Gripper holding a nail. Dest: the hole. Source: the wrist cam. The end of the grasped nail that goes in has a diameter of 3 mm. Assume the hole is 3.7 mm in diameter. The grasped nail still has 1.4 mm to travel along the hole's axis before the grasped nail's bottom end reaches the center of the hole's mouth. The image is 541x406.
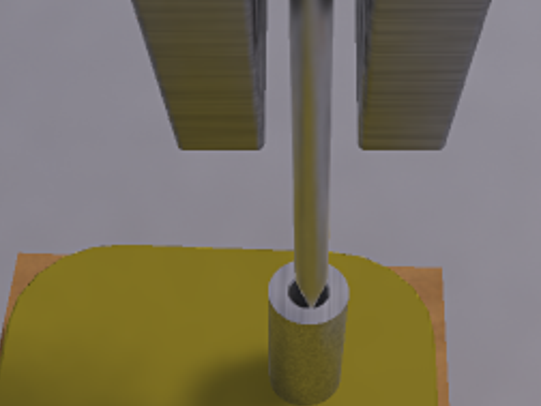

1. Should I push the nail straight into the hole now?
No. Shift the nail 2.8 mm away from the camera. Then push it straight in.
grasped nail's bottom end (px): (311, 306)
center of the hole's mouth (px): (308, 291)
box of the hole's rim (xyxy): [289, 275, 327, 306]
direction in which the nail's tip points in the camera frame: [0.00, 0.51, 0.86]
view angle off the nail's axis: 36.2°
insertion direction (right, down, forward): [-0.03, 0.51, 0.86]
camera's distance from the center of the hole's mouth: 10.2 cm
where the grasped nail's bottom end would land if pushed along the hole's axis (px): (311, 315)
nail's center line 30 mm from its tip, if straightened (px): (324, 51)
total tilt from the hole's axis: 1.8°
